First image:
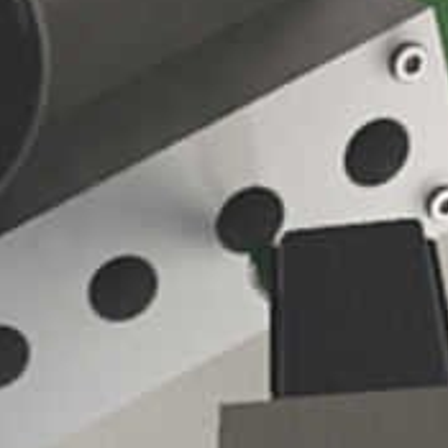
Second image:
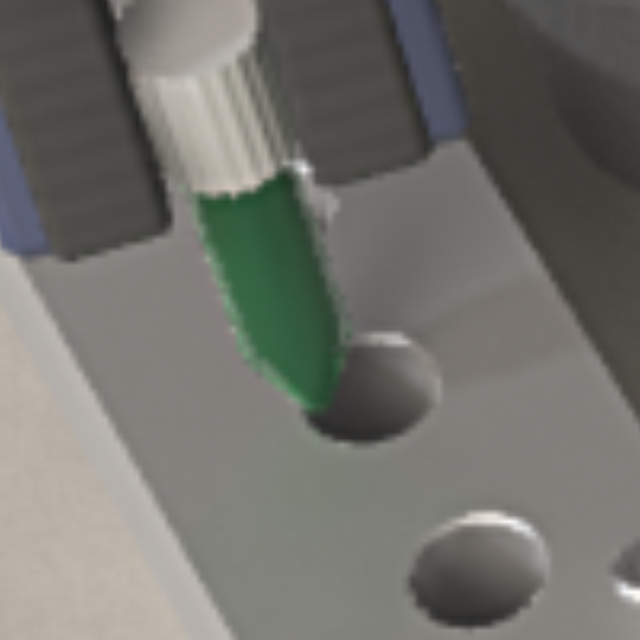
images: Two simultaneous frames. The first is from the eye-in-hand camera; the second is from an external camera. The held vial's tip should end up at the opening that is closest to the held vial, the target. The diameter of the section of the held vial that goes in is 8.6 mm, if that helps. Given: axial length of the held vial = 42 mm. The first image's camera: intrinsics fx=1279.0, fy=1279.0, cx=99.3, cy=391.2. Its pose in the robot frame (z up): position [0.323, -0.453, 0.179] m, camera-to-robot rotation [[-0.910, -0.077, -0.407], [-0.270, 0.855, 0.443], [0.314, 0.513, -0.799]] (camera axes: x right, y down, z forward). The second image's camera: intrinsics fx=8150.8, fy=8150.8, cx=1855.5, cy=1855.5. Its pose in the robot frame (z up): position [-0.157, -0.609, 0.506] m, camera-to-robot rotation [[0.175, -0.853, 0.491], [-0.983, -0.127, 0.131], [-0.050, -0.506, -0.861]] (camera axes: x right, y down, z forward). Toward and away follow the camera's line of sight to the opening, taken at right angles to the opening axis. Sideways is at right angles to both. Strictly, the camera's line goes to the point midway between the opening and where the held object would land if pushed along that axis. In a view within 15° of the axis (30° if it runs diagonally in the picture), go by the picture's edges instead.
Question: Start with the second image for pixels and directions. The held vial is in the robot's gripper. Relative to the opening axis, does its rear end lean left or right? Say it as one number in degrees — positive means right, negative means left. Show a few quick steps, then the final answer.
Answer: Tip at (318, 401)
30 mm back along its center line: (227, 139)
If it were straight, that would be at (233, 135)
The difference has a component of 6.6 px left
At about 13.57 px/mm, that's 6.6 / 13.57 = 0.5 mm
Its rear end leans asin(0.5 / 30) = 1° that way, so its tip points right
Answer: -1
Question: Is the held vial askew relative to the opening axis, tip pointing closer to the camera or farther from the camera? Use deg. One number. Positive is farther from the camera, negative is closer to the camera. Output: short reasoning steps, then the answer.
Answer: Tip at (318, 401)
30 mm back along its center line: (227, 139)
If it were straight, that would be at (233, 135)
The difference has a component of 1.8 px closer to the camera
At about 9.94 px/mm, that's 1.8 / 9.94 = 0.2 mm
Its rear end leans asin(0.2 / 30) = 0° that way
Answer: 0
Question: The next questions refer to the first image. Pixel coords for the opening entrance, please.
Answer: (250, 220)
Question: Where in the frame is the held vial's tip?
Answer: (254, 244)
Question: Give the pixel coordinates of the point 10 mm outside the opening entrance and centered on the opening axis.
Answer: (279, 249)
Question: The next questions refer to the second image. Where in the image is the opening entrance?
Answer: (369, 389)
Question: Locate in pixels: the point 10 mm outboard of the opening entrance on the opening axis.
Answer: (342, 302)
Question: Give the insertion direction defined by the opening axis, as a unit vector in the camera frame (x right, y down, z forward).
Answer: [0.05, 0.51, 0.86]
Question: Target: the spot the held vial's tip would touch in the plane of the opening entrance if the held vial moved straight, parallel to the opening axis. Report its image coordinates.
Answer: (319, 403)
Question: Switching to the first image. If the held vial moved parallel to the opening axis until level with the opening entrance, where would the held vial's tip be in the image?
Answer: (253, 244)
